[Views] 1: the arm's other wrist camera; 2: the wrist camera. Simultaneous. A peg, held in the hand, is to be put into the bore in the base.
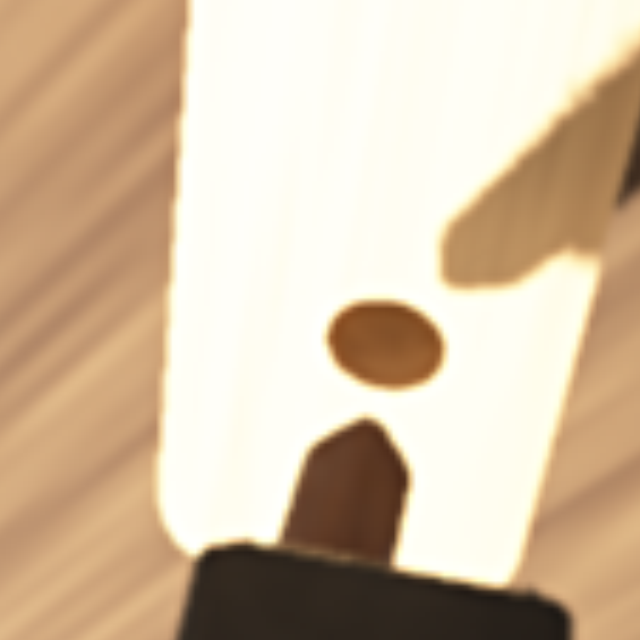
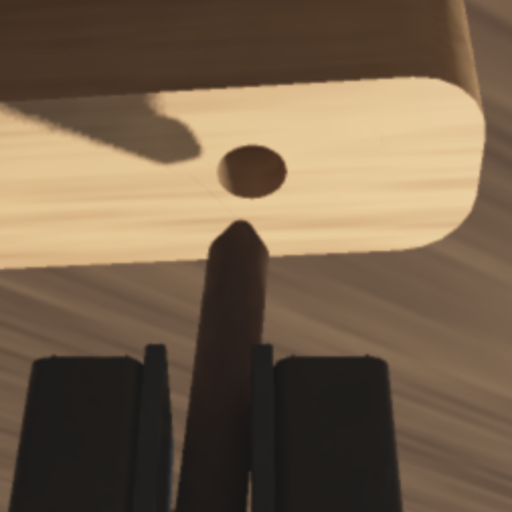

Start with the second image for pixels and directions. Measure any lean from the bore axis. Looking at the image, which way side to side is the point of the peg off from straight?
Right

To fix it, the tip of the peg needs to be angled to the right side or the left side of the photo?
It needs to be angled to the left side.

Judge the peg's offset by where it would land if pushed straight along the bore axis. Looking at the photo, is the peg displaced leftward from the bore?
Yes

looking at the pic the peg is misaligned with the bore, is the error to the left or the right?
to the left

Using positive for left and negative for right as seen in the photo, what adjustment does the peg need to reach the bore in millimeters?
-0.9 mm
